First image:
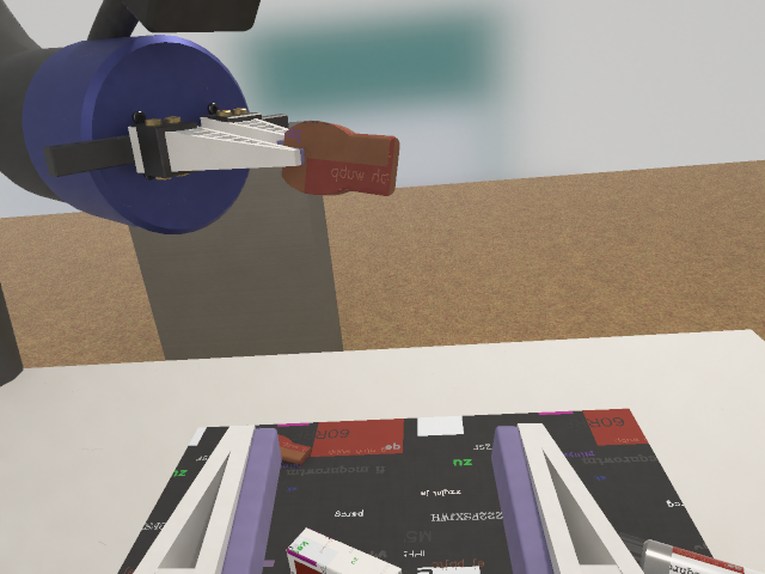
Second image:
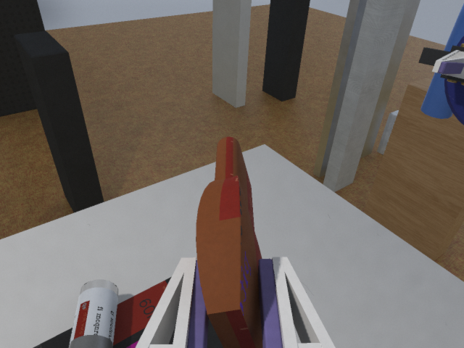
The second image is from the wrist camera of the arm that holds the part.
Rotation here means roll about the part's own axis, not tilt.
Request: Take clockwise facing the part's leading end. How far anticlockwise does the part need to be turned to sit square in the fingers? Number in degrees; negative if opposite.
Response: 14
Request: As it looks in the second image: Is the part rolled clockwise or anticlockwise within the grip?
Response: anticlockwise
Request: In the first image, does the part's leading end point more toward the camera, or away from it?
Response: toward
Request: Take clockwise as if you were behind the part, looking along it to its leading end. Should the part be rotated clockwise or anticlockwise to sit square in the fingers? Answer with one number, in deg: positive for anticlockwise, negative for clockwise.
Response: -14
